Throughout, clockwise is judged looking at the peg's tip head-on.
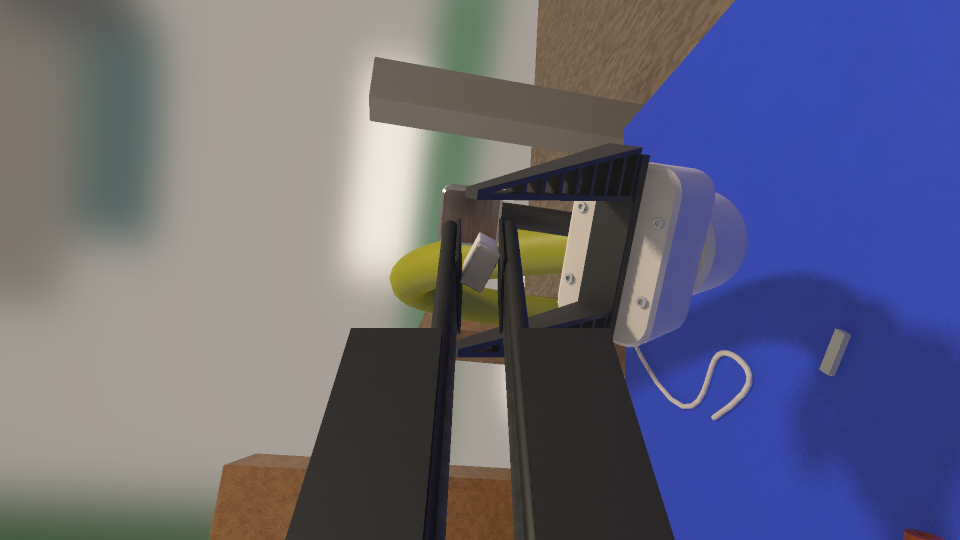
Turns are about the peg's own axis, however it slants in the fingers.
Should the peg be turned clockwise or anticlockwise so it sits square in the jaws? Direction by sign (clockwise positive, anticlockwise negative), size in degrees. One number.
28.1
